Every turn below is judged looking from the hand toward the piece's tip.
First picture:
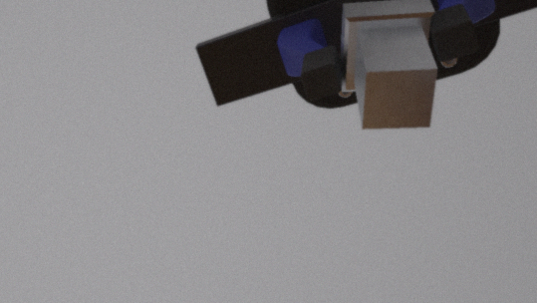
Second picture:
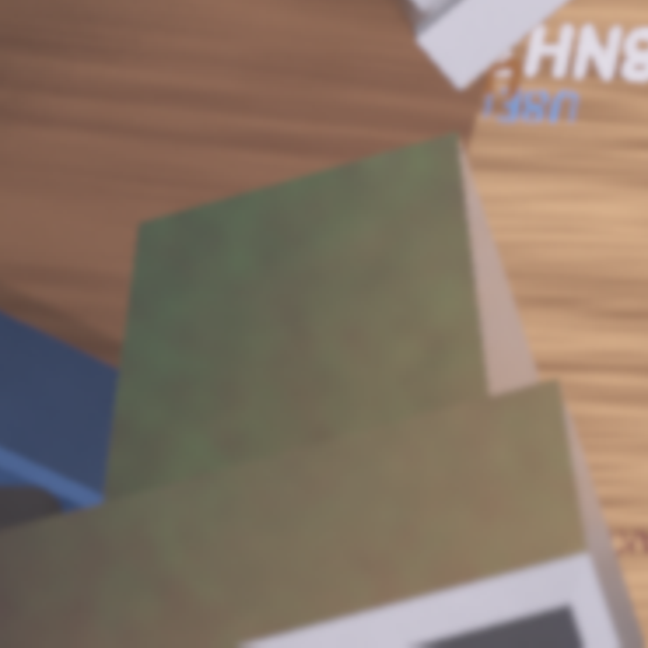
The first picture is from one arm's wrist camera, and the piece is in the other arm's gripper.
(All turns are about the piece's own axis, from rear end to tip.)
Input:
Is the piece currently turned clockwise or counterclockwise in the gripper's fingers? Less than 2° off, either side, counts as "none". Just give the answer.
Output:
counterclockwise
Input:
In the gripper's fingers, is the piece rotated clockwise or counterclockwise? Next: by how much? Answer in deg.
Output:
counterclockwise, 18°
